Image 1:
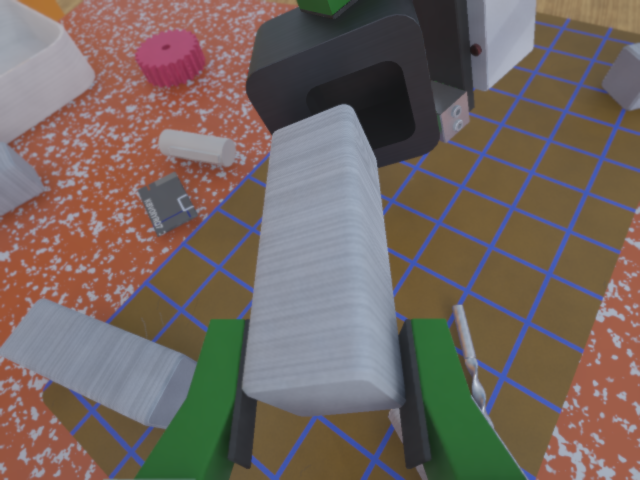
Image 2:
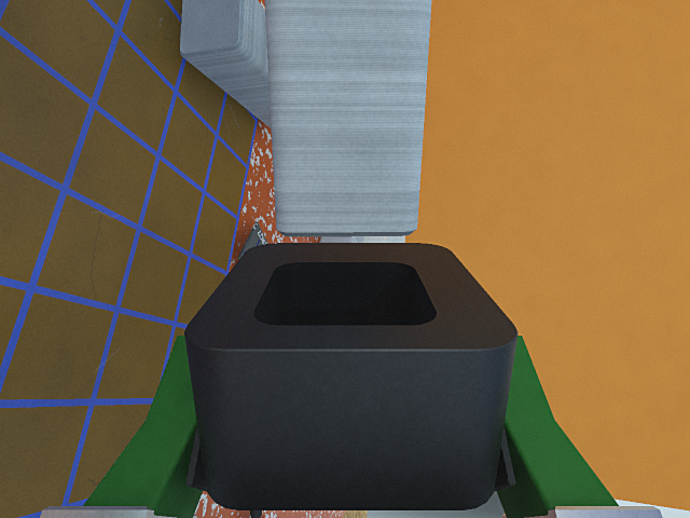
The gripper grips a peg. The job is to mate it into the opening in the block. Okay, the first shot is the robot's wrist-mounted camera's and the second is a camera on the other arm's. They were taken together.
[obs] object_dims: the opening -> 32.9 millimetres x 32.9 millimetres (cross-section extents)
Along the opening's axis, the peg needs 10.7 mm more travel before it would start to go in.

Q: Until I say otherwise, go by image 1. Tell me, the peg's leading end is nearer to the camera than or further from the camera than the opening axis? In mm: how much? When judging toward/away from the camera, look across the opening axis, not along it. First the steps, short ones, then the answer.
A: Image 1: leading end at (325, 148), opening at (362, 115)
Image 2: leading end at (344, 221), opening at (345, 287)
Let g be the gap along the axis, d the offset away from image 1's camera, and s the offset to the right in image 1
s ≈ -13.4 mm
In image 1 it looks 8.8 mm out along the axis: 0.59 g + 0.8 d + 0.07 s = 8.8
In image 2 it looks 15.3 mm out along the axis: 0.92 g + 0.11 d - 0.37 s = 15.3
Solving: g = 10.7 mm, d = 4.3 mm
Answer: 4.3 mm further

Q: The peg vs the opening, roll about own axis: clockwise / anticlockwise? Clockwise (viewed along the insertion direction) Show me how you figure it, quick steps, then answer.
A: Across its leading end, its midline runs from (292, 160) to (362, 134)
Matched to the opening, that would run from (291, 158) to (362, 136)
So it's rolled about 3° anticlockwise
Answer: Anticlockwise

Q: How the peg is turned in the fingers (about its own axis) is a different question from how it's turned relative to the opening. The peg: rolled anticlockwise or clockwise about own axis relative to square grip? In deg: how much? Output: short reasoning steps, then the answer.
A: Across its leading end, its midline runs from (292, 160) to (362, 134)
Square in the fingers, that would run from (287, 148) to (364, 147)
So it's rolled about 25° anticlockwise
Answer: 25° anticlockwise

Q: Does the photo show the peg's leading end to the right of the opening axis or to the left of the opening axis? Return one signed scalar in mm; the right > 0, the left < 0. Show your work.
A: Leading end at (325, 148), opening at (362, 115)
Gap along the axis ≈ 10.7 mm
Pushed straight in, it lands at (325, 128)
Its miss has a component of 37.7 px to the left
Scale that way ≈ 2.82 px/mm
Offset = 37.7 / 2.82 = 13.4 mm
Answer: -13.4

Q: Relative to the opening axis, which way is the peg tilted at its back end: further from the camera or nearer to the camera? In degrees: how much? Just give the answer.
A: 0°

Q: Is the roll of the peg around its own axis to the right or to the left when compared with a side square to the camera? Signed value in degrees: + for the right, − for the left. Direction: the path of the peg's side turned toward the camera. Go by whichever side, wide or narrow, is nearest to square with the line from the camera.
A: -24
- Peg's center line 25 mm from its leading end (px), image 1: (326, 202)
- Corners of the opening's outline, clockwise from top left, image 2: (278, 262), (412, 262), (443, 325), (247, 325)
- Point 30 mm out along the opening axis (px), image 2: (345, 135)
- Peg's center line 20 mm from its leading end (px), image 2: (344, 130)
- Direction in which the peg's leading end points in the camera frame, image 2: [-0.01, 0.95, 0.32]
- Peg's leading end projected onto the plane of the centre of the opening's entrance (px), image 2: (344, 265)
